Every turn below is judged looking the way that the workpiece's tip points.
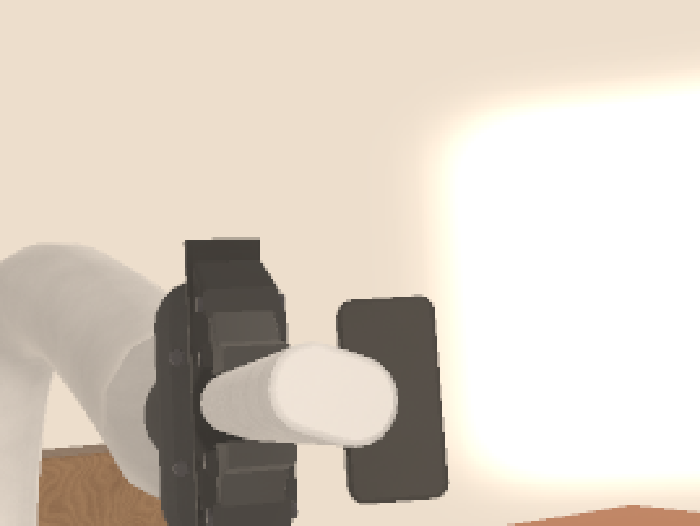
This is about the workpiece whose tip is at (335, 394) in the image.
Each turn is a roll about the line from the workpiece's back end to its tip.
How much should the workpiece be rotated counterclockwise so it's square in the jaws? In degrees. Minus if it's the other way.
-21

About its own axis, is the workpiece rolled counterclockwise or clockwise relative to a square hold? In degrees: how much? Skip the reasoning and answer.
21° counterclockwise
